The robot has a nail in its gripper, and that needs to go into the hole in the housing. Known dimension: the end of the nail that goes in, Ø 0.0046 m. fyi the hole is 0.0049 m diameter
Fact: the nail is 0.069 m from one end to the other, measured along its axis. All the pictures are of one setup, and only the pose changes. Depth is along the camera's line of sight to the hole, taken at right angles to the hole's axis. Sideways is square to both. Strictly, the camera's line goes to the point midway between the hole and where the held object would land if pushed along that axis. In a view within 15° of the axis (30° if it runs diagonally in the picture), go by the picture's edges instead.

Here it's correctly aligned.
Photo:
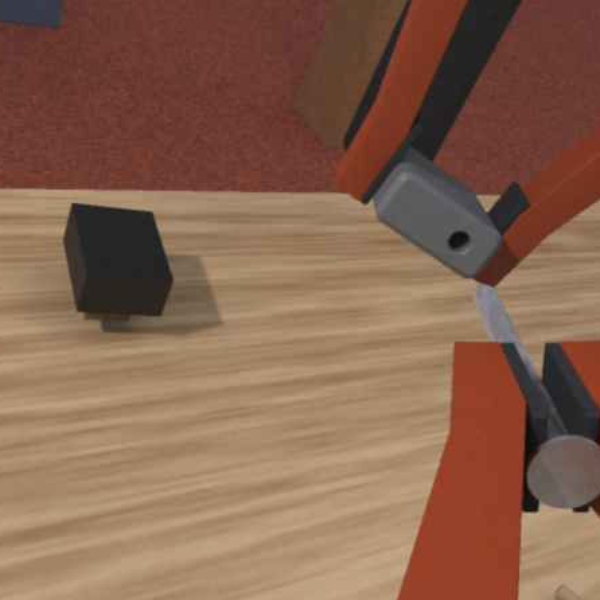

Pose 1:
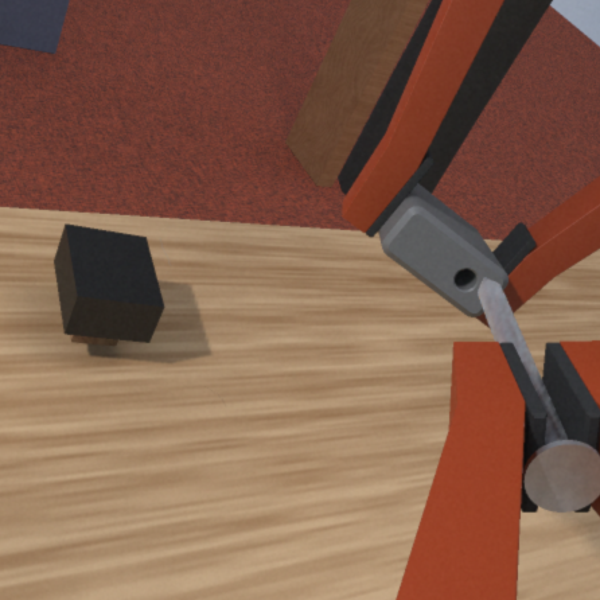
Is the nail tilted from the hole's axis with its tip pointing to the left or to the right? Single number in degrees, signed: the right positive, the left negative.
3.1
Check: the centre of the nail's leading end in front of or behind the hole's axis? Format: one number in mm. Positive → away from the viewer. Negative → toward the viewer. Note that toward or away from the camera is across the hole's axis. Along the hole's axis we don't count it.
-6
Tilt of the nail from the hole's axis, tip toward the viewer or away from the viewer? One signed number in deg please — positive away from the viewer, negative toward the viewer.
-2.7

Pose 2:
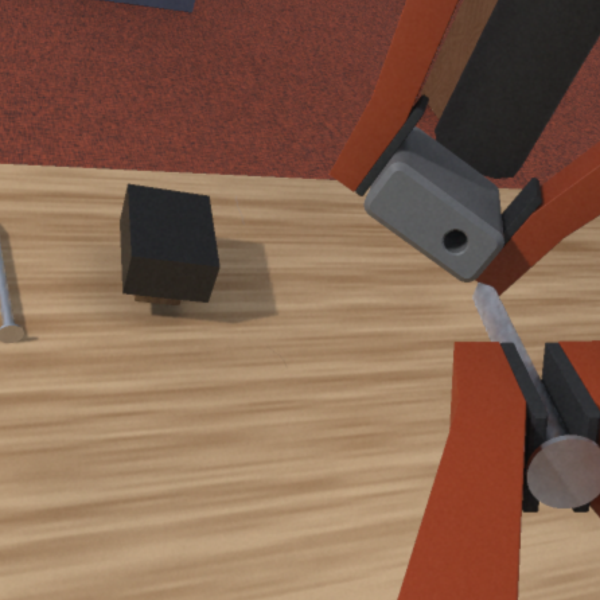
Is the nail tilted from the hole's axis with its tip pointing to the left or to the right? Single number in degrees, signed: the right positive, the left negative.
-8.8
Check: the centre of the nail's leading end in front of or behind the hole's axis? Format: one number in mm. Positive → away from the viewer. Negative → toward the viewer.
6
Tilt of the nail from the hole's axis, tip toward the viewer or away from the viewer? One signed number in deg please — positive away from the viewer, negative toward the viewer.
0.3

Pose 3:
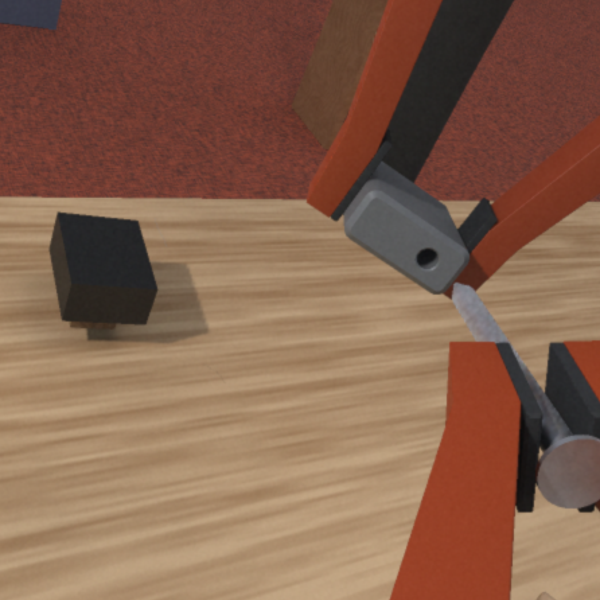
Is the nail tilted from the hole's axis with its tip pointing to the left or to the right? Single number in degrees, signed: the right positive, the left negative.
-4.4
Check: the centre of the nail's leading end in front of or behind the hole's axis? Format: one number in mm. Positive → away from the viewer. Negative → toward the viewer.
-3
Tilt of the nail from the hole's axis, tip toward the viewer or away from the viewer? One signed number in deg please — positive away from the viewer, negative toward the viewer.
-1.8

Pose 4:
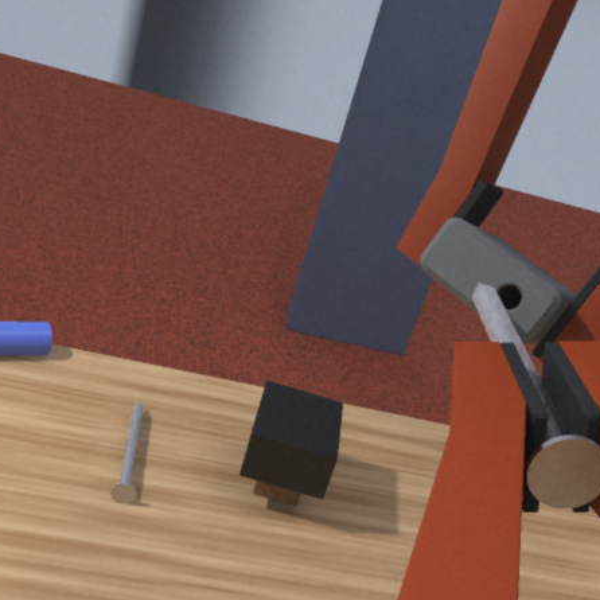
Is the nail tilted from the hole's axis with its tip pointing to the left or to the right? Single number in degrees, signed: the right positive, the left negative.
-20.9
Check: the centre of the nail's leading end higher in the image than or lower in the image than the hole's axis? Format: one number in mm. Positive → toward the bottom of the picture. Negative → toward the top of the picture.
-3
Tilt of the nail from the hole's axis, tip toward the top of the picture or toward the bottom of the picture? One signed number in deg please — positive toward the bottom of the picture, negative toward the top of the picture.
-23.6

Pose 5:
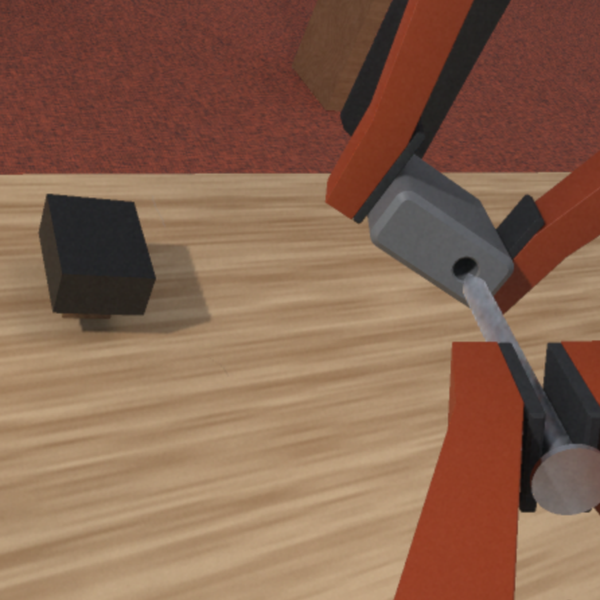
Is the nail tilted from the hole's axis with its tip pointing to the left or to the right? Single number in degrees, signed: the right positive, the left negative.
-2.3
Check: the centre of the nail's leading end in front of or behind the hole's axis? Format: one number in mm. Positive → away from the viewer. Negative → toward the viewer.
0
